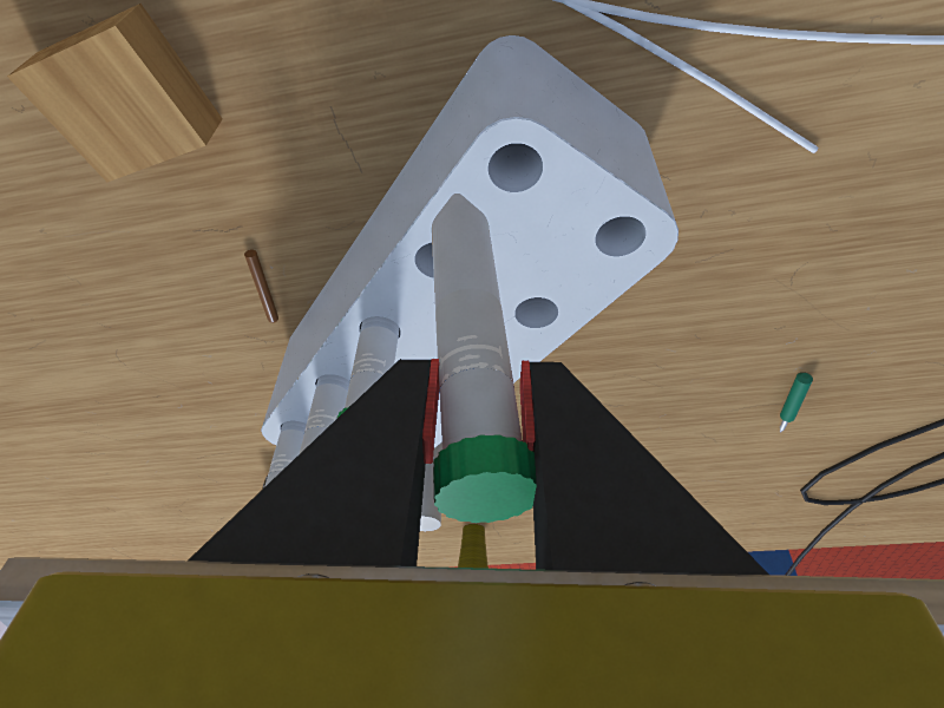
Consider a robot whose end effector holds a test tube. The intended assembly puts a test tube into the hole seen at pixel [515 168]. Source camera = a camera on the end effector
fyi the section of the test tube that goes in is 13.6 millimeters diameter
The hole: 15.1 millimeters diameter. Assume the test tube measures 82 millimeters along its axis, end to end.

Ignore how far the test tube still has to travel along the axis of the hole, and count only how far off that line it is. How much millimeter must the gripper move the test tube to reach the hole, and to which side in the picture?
15.2 mm to the right
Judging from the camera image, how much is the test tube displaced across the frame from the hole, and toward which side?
15.2 mm toward the left
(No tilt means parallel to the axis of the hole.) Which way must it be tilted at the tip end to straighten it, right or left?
right
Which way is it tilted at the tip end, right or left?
left
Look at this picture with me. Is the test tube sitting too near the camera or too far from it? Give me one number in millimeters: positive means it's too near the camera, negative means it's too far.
+2.8 mm
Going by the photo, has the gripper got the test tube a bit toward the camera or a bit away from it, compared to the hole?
A bit toward the camera, 2.8 mm.
